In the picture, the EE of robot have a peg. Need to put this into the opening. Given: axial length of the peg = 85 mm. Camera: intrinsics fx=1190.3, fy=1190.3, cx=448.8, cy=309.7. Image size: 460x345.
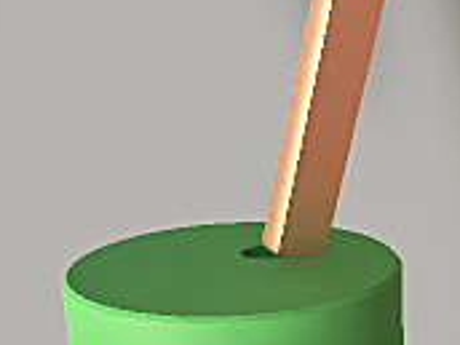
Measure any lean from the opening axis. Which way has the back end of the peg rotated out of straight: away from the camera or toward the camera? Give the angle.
Toward the camera, 10°

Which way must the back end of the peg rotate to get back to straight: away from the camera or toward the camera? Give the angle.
Away from the camera, 10°

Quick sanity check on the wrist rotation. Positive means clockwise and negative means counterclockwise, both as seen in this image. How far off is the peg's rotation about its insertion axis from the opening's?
-25°

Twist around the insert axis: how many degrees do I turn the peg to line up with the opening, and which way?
25°, clockwise

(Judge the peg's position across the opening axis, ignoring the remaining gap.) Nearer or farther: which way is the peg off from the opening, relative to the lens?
Nearer

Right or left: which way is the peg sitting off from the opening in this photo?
right

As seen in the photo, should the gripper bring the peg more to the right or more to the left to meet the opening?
It should bring it more to the left.

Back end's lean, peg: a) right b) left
a

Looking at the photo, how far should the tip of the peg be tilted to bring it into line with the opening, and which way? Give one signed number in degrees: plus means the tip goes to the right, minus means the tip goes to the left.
13°

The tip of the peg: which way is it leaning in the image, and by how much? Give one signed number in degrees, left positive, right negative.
13°
